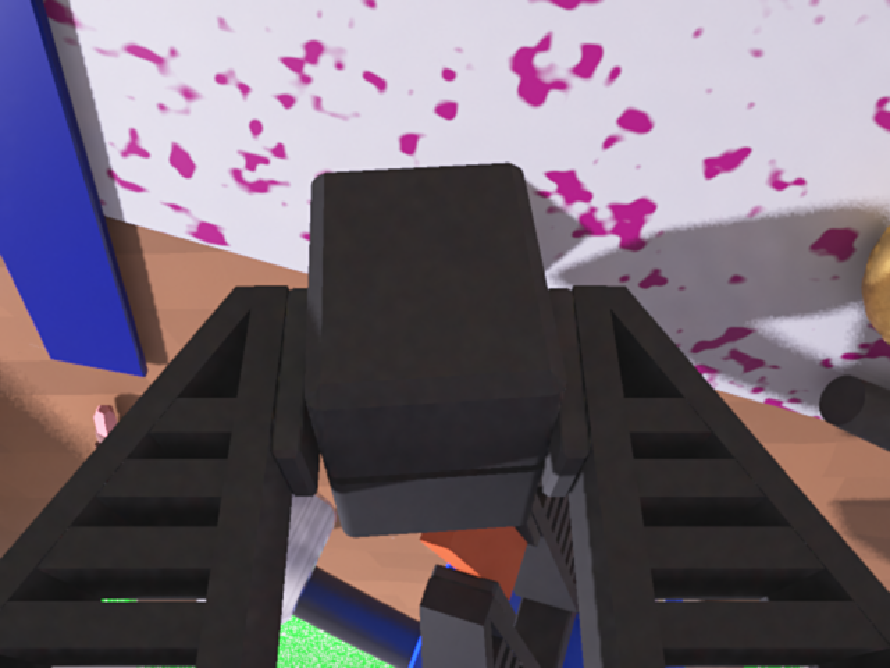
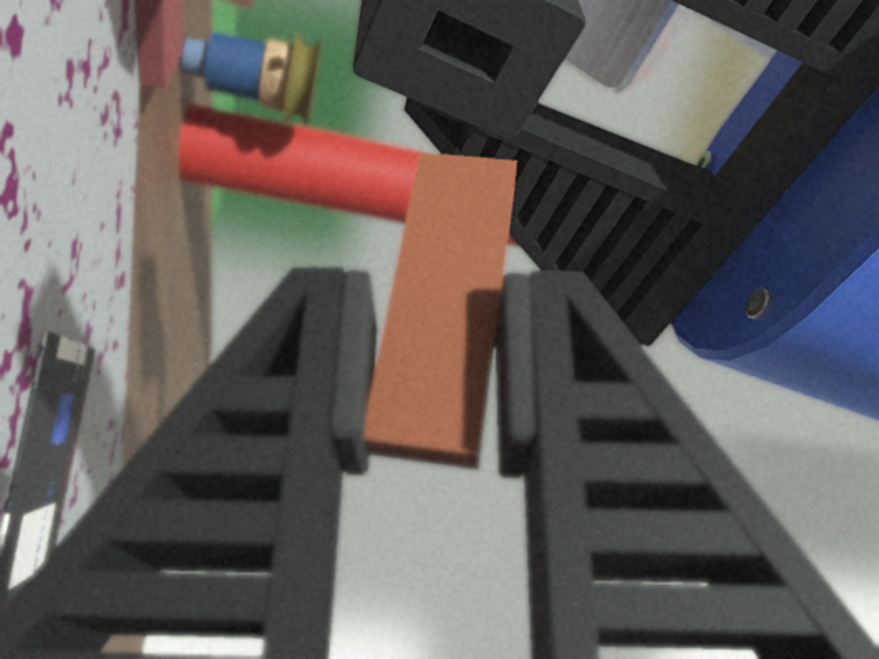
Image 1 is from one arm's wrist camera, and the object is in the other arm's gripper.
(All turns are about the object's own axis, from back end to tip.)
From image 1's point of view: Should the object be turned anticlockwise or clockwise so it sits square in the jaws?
anticlockwise
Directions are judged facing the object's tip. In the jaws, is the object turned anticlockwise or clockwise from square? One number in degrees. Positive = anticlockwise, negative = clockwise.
-3
